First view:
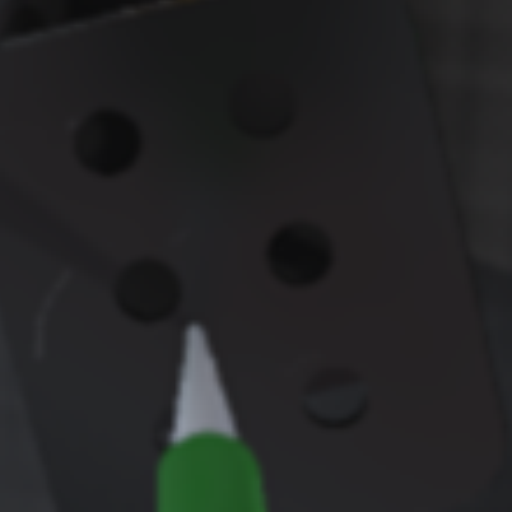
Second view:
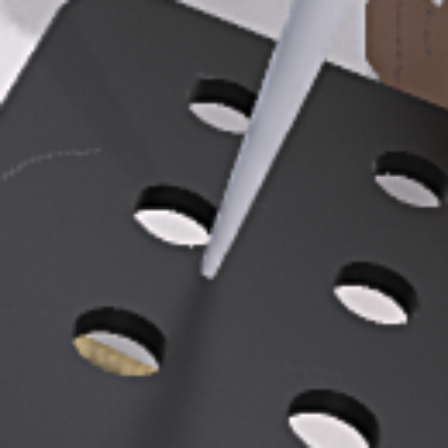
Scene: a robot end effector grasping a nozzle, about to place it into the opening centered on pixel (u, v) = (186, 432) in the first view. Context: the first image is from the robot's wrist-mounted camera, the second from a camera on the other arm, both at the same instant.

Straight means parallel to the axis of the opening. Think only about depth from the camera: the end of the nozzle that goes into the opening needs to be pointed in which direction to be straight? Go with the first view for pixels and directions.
Toward the camera

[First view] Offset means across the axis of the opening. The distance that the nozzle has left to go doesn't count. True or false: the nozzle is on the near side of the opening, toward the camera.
True

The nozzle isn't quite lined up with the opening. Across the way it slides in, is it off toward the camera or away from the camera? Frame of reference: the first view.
toward

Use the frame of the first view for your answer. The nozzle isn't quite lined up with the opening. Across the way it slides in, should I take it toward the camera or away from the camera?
away

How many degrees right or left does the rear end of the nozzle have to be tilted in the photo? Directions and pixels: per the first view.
2° left.

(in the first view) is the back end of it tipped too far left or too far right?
right

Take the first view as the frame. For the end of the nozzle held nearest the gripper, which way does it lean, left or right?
right
